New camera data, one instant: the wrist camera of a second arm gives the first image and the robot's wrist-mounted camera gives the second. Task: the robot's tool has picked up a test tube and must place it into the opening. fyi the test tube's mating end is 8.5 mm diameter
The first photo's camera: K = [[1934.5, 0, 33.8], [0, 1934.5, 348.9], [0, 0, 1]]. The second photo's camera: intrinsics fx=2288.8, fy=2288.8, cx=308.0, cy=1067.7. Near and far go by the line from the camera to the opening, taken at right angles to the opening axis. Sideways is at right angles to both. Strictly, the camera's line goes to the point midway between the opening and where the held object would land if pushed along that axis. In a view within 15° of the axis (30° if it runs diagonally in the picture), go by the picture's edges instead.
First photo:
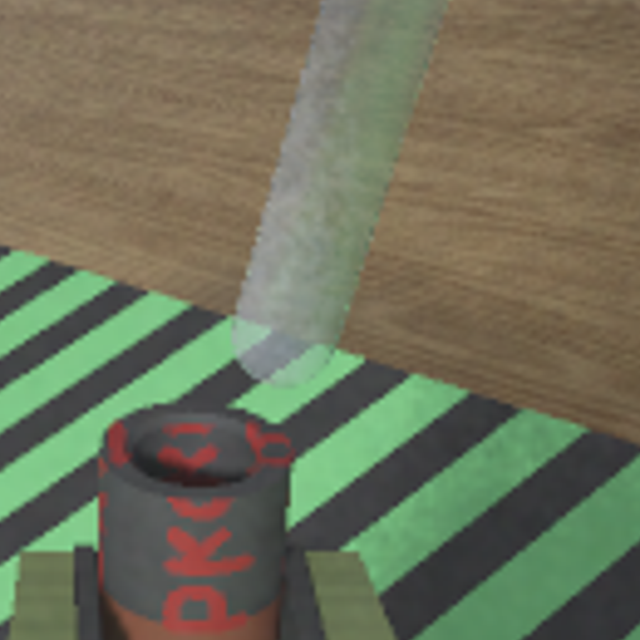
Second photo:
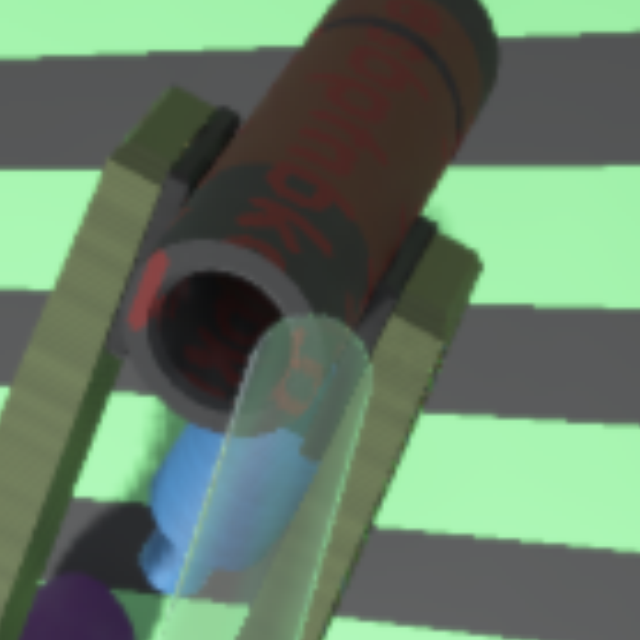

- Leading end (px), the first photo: (272,374)
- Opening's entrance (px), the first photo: (195,448)
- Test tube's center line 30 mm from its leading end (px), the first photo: (368,57)
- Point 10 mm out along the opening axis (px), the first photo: (201,337)
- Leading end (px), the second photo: (322,336)
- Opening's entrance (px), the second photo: (222,341)
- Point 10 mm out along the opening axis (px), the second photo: (174,414)
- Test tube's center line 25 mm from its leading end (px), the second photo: (238,611)
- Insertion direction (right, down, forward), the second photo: [0.30, -0.71, 0.64]
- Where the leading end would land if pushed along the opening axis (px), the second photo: (336,313)
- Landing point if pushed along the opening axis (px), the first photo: (270,407)
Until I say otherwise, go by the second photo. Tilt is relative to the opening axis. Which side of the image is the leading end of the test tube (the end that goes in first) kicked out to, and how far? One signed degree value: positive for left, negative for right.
10°
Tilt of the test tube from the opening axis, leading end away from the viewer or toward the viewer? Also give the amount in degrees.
Toward, 9°
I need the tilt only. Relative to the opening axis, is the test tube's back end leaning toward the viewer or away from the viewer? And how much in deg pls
Away, 9°
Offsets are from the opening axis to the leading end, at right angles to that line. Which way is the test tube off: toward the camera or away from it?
Toward the camera, 7.3 mm.
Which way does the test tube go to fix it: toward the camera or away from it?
Away from the camera, 7.3 mm.
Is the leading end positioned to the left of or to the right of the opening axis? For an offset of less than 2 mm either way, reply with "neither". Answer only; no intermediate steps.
Right
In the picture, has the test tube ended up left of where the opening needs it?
No
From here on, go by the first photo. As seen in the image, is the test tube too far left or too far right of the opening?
Too far right
